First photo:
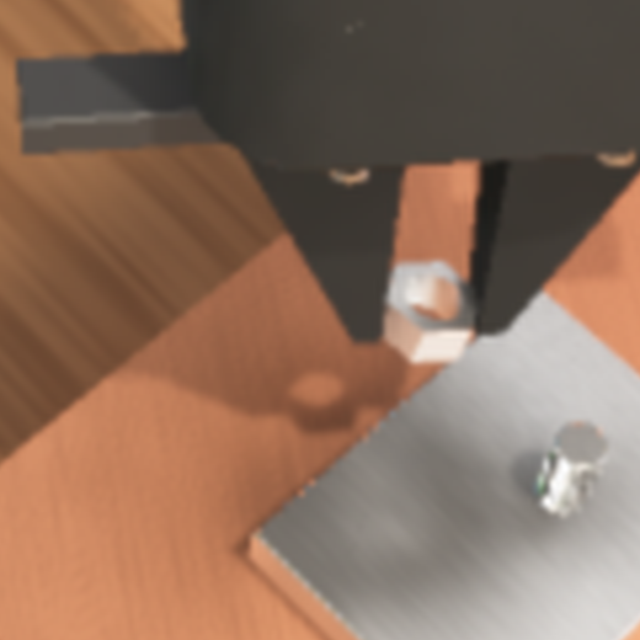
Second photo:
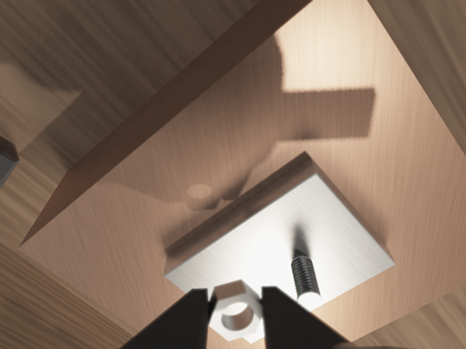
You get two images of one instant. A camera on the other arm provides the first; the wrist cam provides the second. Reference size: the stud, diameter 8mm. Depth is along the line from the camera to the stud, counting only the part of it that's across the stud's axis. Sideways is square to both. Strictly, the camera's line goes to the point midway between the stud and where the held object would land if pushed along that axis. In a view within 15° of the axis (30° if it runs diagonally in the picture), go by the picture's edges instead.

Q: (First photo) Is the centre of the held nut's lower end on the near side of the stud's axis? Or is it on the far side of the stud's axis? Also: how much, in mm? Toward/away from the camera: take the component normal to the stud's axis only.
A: 3 mm to the far side

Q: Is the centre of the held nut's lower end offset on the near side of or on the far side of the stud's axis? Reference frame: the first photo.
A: far side

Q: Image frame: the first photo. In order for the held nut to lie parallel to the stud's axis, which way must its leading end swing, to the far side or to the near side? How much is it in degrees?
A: 15° to the far side

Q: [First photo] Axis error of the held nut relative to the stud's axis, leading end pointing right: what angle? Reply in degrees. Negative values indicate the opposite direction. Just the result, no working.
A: -5

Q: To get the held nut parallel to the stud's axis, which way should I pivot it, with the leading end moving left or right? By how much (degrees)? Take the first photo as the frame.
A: 5° right

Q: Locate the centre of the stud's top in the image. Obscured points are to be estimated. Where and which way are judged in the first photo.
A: (581, 445)

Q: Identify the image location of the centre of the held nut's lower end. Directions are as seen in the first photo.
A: (420, 327)

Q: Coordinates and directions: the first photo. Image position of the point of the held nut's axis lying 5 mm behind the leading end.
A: (430, 305)

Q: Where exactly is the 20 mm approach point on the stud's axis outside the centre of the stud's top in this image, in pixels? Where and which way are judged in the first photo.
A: (608, 385)

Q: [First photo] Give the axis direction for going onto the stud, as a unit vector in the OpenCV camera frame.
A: [-0.01, 0.53, 0.85]

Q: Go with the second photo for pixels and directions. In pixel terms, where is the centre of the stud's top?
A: (309, 301)

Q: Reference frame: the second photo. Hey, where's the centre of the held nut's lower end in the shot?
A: (232, 301)

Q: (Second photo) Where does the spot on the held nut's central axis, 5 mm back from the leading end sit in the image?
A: (236, 313)

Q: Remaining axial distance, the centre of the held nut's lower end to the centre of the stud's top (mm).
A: 13 mm

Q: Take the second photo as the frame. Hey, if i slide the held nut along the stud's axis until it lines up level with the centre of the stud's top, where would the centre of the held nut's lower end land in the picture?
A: (232, 268)

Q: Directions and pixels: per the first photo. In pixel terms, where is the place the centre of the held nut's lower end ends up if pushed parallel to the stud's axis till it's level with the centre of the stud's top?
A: (409, 365)

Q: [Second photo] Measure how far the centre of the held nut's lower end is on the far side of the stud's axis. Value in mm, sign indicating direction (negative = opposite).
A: -17

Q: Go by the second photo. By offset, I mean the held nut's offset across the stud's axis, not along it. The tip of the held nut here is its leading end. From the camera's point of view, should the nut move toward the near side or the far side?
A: Toward the far side.
